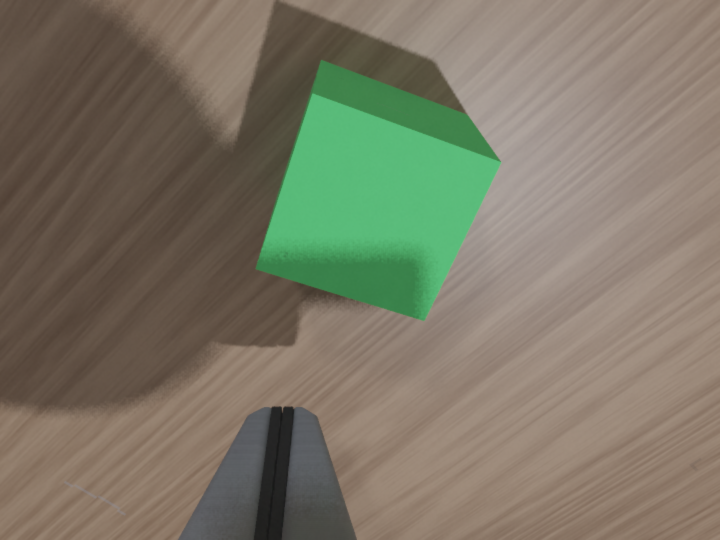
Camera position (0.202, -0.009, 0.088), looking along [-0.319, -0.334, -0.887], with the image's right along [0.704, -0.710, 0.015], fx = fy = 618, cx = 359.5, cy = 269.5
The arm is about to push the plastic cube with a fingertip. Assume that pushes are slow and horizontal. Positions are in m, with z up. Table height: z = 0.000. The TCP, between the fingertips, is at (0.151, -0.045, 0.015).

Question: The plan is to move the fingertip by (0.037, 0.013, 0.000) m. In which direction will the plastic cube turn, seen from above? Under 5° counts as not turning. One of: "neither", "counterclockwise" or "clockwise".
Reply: counterclockwise
